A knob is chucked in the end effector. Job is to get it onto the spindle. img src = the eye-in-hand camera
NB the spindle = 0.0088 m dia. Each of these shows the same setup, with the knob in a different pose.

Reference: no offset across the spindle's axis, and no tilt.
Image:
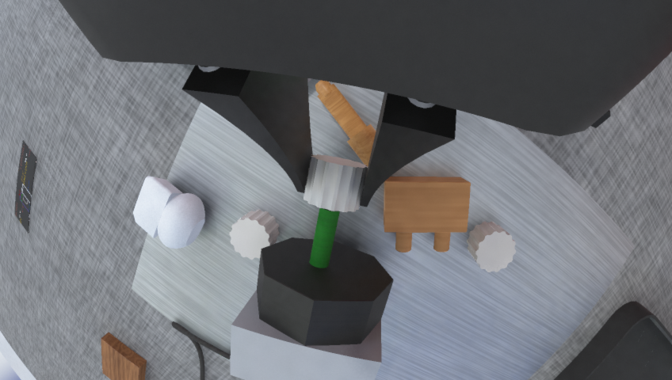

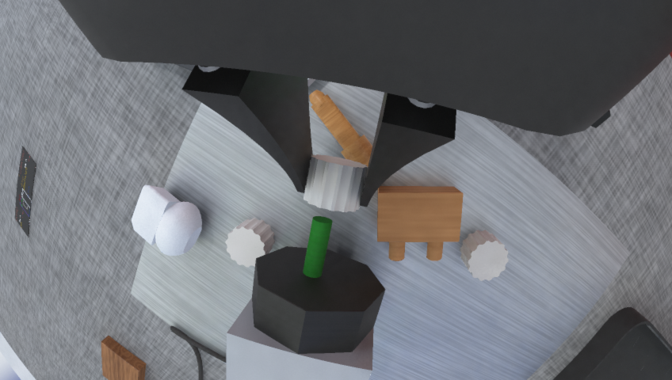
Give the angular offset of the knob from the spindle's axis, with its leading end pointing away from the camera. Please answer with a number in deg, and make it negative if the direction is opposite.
0
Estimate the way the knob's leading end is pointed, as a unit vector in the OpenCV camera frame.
[-0.19, 0.96, 0.21]

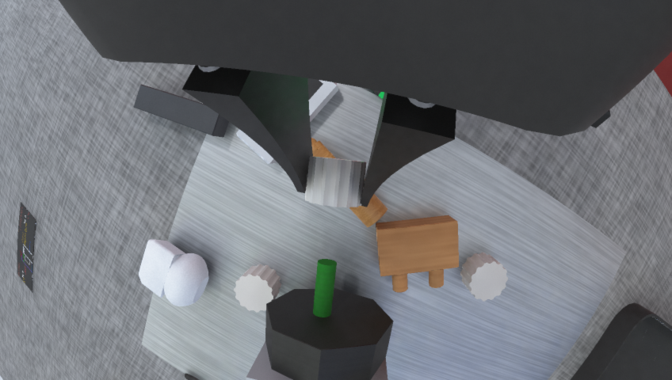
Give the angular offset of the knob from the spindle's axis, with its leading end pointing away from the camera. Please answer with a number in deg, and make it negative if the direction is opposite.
0
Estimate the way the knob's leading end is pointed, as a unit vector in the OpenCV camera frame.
[-0.10, 0.99, 0.11]

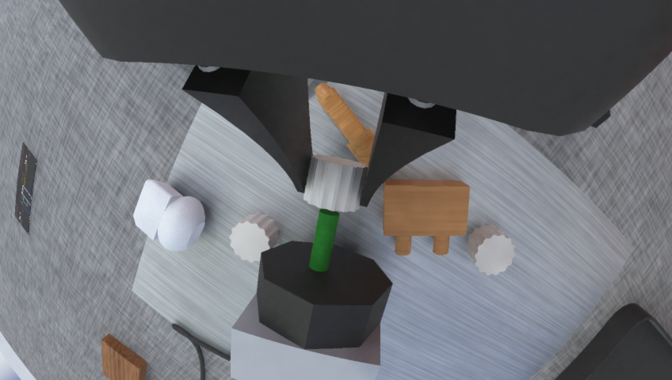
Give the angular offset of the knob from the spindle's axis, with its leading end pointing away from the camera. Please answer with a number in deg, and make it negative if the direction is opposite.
0
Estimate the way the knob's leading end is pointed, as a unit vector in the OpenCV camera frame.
[-0.19, 0.96, 0.21]

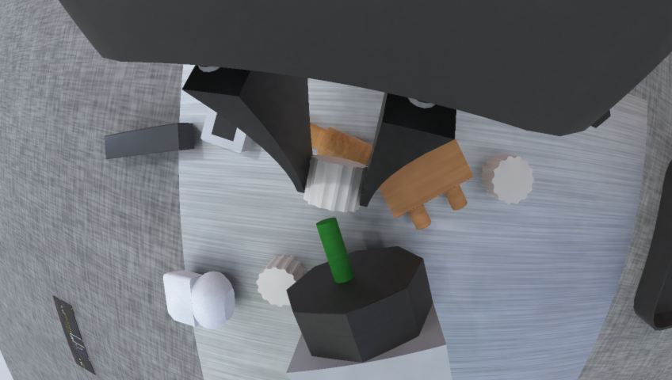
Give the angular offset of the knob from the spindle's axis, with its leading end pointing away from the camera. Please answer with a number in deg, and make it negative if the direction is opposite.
8
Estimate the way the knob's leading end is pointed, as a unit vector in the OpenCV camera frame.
[-0.19, 0.96, 0.21]

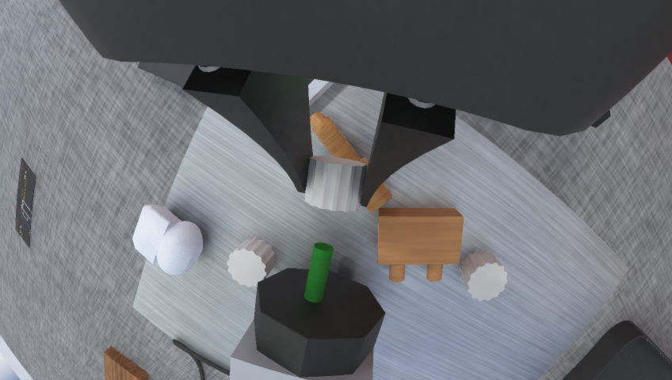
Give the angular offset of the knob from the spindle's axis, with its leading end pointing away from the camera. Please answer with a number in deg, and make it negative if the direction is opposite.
0
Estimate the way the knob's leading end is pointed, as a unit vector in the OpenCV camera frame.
[-0.14, 0.97, 0.21]

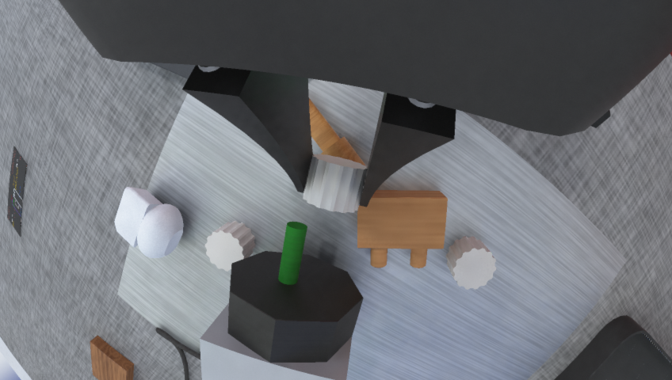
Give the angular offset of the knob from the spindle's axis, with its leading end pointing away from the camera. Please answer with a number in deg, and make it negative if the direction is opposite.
1
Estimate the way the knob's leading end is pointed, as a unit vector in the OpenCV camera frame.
[-0.23, 0.95, 0.23]
